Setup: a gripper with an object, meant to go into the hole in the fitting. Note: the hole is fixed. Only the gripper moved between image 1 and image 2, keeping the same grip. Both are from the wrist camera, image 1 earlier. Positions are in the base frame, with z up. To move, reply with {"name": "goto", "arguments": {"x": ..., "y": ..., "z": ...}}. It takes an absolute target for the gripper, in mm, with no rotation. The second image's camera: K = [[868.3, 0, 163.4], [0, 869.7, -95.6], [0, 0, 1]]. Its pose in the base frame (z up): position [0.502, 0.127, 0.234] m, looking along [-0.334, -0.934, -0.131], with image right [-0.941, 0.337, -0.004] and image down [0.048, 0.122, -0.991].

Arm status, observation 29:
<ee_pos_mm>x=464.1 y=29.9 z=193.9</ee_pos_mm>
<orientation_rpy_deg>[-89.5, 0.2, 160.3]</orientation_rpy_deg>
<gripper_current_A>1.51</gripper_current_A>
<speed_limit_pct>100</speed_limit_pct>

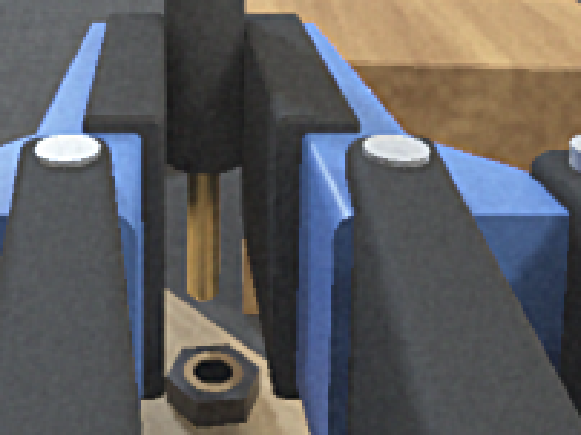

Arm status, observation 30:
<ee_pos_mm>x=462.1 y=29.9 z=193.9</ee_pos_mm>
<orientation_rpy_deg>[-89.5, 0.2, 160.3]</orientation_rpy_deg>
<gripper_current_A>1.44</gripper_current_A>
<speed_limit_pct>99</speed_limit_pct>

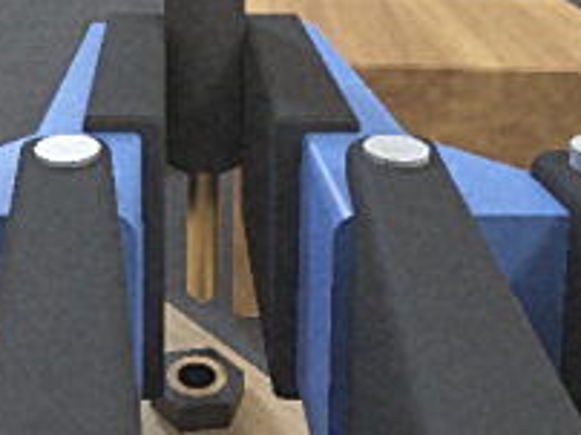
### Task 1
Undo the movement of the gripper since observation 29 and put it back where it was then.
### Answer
{"name": "goto", "arguments": {"x": 464.1, "y": 29.9, "z": 193.9}}
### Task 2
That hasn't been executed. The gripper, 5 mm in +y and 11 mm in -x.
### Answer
{"name": "goto", "arguments": {"x": 451.1, "y": 34.9, "z": 193.9}}
